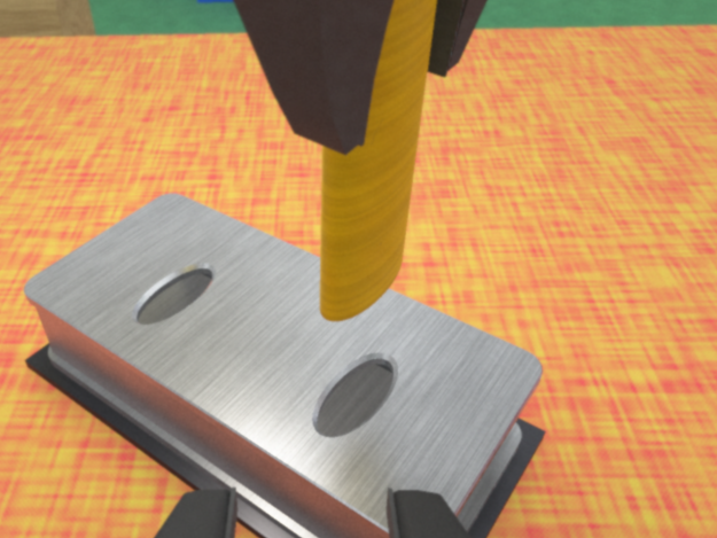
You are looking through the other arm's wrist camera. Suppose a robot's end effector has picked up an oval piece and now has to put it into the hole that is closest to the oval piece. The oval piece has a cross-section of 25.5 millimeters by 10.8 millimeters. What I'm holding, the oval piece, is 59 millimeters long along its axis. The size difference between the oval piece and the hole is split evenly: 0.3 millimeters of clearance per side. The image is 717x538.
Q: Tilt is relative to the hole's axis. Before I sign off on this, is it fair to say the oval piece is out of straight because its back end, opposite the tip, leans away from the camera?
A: No

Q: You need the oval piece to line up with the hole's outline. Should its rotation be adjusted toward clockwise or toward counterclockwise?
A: It should be adjusted toward clockwise.

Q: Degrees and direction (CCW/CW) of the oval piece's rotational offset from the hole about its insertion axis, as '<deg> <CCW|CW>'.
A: 3 CCW

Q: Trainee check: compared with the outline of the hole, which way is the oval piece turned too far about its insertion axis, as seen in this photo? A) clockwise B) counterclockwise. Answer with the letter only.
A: B
